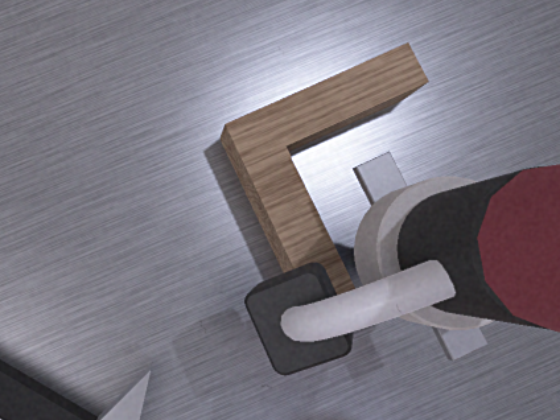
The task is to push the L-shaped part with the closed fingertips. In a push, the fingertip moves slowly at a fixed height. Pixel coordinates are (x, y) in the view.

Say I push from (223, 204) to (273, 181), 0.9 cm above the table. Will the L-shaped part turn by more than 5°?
No

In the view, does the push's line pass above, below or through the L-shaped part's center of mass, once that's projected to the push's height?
Through it

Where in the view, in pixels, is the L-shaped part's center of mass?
(308, 163)

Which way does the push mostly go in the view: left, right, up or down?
right
